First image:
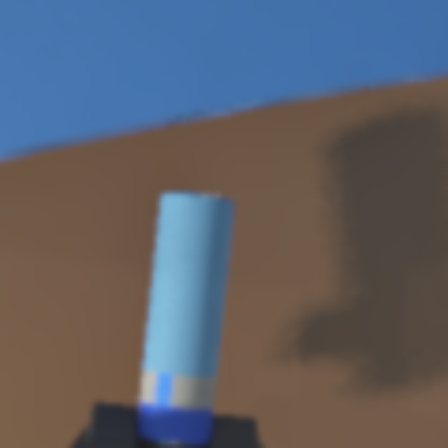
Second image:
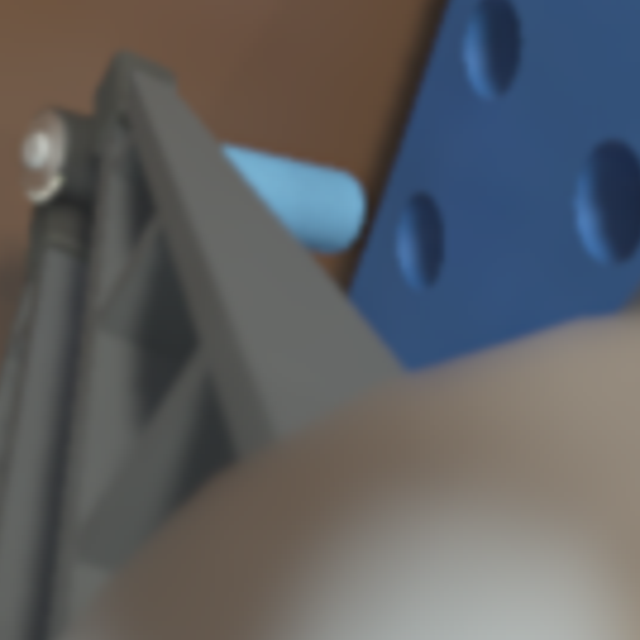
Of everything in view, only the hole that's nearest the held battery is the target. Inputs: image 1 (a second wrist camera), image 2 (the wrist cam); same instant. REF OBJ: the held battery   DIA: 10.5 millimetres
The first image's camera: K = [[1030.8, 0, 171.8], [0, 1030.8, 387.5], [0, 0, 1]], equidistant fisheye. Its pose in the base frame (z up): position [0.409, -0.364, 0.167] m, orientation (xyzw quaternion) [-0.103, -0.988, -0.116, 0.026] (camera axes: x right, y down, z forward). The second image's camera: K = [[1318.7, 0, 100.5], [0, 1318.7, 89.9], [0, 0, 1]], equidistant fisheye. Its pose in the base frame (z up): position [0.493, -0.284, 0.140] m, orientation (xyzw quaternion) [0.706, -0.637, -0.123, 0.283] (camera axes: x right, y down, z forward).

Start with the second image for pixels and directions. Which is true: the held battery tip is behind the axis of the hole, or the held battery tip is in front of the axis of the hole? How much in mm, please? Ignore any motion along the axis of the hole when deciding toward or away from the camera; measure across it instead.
Behind, 2 mm

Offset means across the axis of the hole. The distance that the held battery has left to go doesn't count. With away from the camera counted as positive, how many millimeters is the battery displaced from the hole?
2 mm

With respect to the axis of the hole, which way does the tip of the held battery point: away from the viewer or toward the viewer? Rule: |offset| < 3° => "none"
Away

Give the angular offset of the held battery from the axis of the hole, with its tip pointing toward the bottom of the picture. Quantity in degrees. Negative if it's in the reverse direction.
9

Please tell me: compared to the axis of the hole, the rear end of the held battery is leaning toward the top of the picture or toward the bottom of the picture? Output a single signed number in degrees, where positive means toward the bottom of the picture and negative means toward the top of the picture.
-9
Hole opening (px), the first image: (195, 119)
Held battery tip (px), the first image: (198, 197)
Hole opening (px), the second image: (421, 241)
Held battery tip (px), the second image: (336, 213)
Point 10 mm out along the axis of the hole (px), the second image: (352, 242)
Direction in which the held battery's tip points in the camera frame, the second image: [0.84, 0.20, 0.51]
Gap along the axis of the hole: 11 mm
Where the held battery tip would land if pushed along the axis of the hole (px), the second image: (412, 212)
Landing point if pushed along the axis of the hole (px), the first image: (183, 121)
